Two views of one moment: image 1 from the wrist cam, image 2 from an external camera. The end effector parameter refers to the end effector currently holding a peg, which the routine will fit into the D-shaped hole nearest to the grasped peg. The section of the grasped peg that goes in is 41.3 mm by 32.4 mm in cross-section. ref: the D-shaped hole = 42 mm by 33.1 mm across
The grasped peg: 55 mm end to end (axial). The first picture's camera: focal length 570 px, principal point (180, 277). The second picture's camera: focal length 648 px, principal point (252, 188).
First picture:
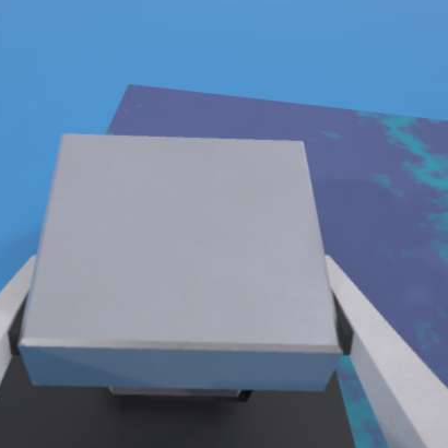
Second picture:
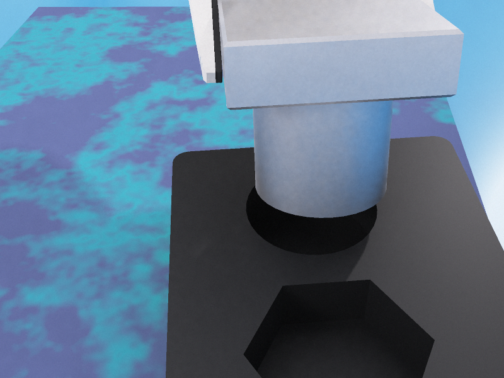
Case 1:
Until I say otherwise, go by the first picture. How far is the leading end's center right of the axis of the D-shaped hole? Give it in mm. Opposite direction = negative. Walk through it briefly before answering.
Leading end at (175, 357), D-shaped hole at (185, 367)
Gap along the axis ≈ 7.2 mm
Pushed straight in, it lands at (174, 373)
Its miss has a component of 10.0 px left
Scale that way ≈ 3.4 px/mm
Offset = 10.0 / 3.4 = 2.9 mm
Final answer: -2.9

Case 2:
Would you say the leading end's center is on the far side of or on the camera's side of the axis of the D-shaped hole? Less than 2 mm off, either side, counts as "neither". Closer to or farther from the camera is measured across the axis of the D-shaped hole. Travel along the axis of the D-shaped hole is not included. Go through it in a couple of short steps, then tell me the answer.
The first picture: leading end at (175, 357), D-shaped hole at (185, 367)
The second picture: leading end at (320, 183), D-shaped hole at (311, 206)
Let g be the gap along the axis, d the offset away from the first picture's camera, and s the offset to the right in the first picture
s ≈ -2.9 mm
In the first picture it looks 2.6 mm out along the axis: 0.66 g + 0.75 d + 0.01 s = 2.6
In the second picture it looks 7.3 mm out along the axis: 0.73 g - 0.68 d - 0.09 s = 7.3
Solving: g = 7.1 mm, d = -2.7 mm
Final answer: Camera's side

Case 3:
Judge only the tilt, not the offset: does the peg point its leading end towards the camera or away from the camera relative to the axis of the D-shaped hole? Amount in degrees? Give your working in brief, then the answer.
If it were straight, the peg would be seen about 42° from end-on
It's seen about 29° from end-on
Its tail end leans 42 - 29 = 13° towards the camera, so its leading end points away from the camera
Final answer: Away, 13°
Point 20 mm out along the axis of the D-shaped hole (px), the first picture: (188, 318)
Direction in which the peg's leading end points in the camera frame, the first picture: [-0.03, 0.60, 0.80]
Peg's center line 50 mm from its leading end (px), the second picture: (323, 27)
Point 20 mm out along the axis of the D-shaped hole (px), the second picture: (313, 158)
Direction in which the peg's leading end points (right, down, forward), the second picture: [0.03, 0.87, 0.49]
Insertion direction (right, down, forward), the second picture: [0.02, 0.74, 0.67]
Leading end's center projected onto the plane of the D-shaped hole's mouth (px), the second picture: (319, 200)

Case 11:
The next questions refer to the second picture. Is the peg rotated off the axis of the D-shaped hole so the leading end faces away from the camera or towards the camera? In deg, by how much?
Towards, 13°

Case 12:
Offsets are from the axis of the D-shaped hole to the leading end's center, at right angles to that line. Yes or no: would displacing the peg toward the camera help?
Yes

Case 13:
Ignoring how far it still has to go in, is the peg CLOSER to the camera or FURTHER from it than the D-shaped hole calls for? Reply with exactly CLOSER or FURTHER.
FURTHER
